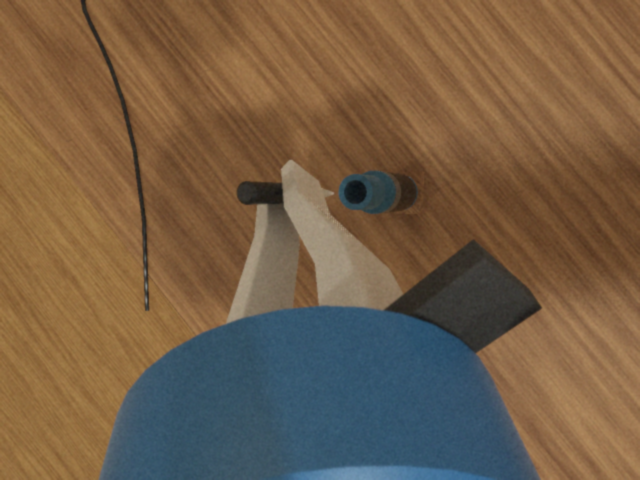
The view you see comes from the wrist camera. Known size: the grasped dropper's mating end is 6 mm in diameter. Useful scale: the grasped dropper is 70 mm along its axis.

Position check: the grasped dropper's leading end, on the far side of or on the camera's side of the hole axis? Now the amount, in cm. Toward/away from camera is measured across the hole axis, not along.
Far side, 0.51 cm
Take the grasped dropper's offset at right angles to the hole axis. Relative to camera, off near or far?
Far
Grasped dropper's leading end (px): (332, 193)
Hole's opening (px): (355, 192)
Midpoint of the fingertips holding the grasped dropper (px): (288, 187)
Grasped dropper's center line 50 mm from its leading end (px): (276, 193)
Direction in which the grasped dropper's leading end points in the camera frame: [0.41, -0.09, 0.91]
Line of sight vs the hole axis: 20.2°
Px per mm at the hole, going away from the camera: 2.0
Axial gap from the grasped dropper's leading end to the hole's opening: 1.51 cm
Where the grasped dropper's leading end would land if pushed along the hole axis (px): (345, 193)
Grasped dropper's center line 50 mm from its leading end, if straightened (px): (276, 193)
